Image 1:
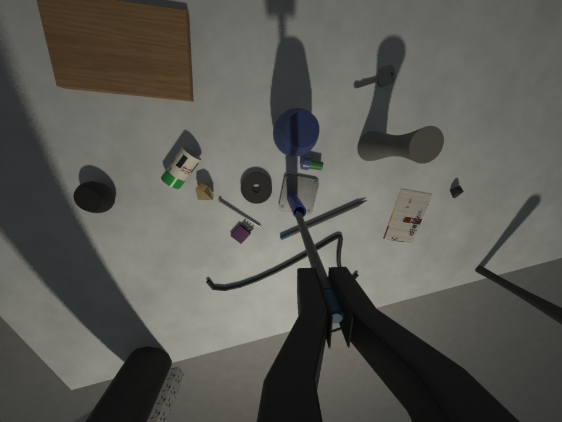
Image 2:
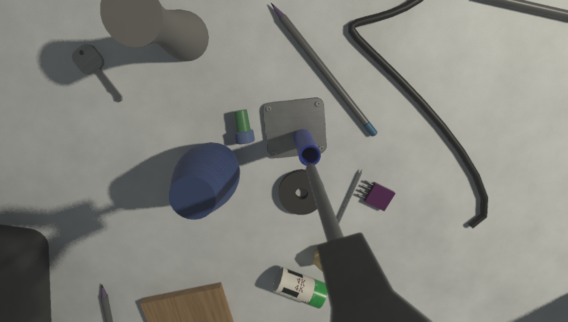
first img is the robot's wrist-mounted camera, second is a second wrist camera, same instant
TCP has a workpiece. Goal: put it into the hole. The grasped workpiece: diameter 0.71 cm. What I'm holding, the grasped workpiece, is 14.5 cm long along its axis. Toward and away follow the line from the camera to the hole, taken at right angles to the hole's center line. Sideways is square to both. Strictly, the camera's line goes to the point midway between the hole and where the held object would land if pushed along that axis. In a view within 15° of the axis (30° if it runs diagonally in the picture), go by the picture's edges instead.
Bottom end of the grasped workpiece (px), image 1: (297, 211)
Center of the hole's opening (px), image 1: (299, 211)
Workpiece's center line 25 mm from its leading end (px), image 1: (299, 218)
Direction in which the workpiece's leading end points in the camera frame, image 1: [-0.03, -0.31, 0.95]
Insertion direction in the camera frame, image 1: [-0.07, -0.31, 0.95]
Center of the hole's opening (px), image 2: (309, 155)
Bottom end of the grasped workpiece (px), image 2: (308, 162)
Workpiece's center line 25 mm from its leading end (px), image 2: (312, 174)
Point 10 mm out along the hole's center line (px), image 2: (311, 159)
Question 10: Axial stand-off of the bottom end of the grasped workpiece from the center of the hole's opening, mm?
Hard to tell at this size: about 0 to 19 mm. A closer look would settle it.
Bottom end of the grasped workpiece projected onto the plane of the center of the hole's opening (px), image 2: (308, 161)
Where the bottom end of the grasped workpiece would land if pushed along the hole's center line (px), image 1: (296, 210)
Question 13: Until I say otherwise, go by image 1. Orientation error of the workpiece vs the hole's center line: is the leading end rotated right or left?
Right
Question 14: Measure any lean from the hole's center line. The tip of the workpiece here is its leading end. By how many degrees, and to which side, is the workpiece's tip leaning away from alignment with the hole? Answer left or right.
2.0 degrees, right
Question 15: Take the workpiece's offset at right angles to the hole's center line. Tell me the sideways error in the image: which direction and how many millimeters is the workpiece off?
Left, 2.2 mm
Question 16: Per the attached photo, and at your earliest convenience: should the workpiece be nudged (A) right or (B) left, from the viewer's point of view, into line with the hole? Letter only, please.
A
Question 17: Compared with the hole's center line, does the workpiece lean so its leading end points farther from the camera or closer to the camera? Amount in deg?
1.1 deg farther
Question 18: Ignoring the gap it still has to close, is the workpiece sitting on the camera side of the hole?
Yes
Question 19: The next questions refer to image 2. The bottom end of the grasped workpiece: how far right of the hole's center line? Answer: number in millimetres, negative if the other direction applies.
-2.4
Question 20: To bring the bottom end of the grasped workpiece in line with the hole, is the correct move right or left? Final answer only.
Right
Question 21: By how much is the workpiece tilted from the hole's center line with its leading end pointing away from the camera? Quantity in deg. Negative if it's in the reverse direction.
-2.3
